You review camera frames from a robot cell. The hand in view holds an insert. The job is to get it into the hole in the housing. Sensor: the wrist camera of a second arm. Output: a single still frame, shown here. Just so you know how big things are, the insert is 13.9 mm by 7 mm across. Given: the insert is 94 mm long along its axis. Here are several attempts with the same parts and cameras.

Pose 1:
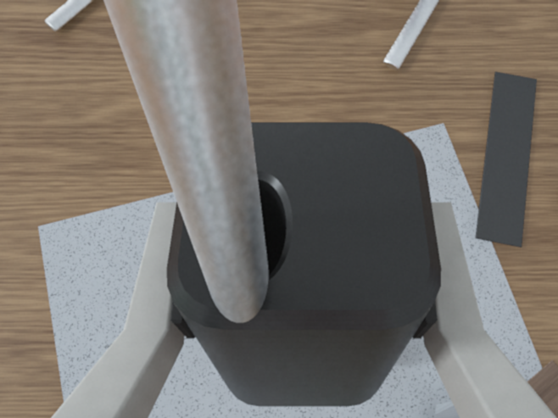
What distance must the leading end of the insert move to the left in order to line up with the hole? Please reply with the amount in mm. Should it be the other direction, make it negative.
-3.0
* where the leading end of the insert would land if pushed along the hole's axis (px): (238, 272)
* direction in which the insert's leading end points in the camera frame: [-0.01, 0.52, 0.86]

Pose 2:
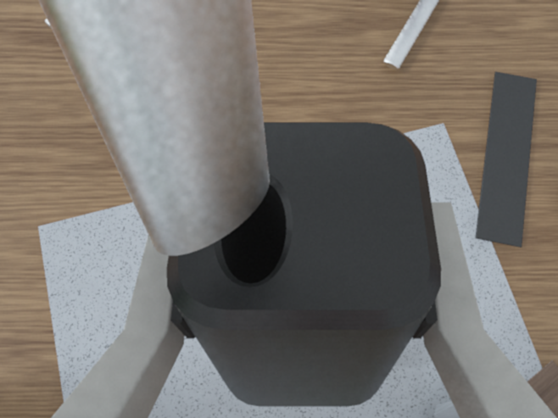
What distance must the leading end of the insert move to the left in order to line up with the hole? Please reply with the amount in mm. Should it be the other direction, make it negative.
-3.7
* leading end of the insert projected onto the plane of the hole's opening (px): (229, 259)
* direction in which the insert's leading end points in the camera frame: [0.01, 0.57, 0.82]

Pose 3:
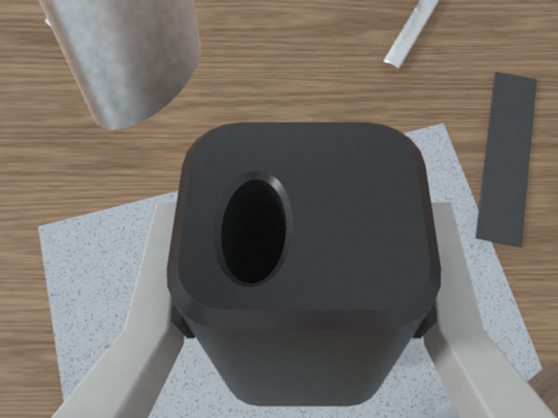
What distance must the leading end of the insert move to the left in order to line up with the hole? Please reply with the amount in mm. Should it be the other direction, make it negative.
-6.2
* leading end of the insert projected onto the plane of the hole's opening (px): (193, 200)
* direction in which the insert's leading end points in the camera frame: [-0.05, 0.48, 0.88]

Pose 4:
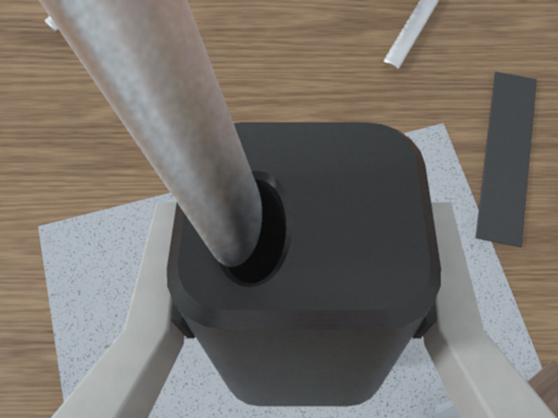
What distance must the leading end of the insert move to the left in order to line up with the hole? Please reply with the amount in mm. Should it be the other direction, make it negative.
-2.0
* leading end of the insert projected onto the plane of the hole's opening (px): (236, 224)
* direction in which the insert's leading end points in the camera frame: [0.12, 0.43, 0.90]

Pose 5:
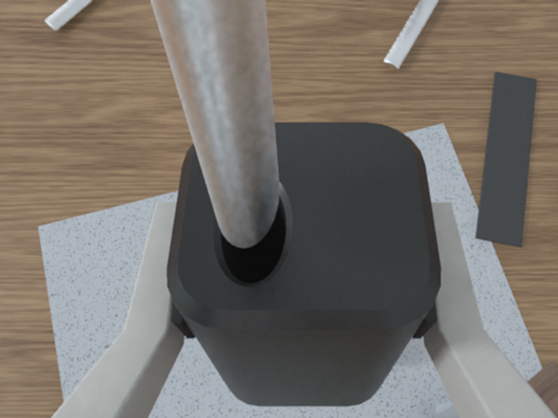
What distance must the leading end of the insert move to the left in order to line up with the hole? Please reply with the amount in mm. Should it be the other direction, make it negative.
0.0
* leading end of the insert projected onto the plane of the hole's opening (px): (253, 225)
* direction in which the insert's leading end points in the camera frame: [0.00, 0.47, 0.88]
